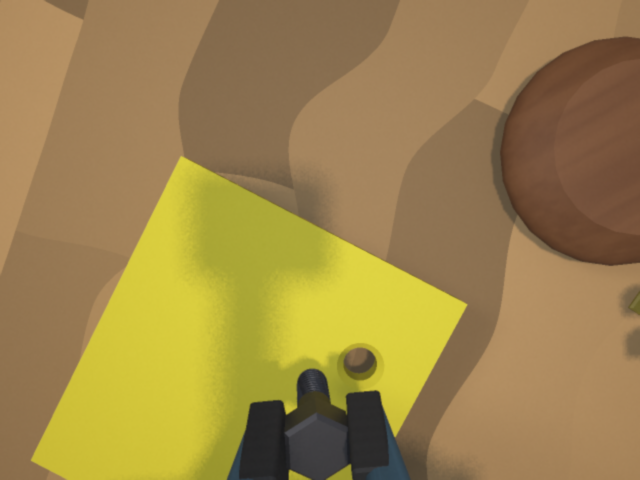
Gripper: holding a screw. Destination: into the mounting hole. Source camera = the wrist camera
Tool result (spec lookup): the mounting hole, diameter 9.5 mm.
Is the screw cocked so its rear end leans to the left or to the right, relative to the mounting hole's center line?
Right

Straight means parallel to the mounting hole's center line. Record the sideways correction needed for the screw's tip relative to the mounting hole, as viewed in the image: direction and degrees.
Right, 5°

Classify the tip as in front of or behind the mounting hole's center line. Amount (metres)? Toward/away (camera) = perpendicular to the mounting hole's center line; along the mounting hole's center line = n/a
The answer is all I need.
0.0004 m behind

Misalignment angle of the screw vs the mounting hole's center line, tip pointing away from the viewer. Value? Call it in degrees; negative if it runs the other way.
-3
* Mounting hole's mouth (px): (360, 366)
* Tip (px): (311, 382)
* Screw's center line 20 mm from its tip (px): (315, 423)
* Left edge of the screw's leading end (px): (297, 383)
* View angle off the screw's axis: 24°
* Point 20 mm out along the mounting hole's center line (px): (366, 395)
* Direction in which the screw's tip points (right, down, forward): [-0.05, -0.10, 0.99]
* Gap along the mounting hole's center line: 0.0096 m
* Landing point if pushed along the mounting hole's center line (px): (313, 369)
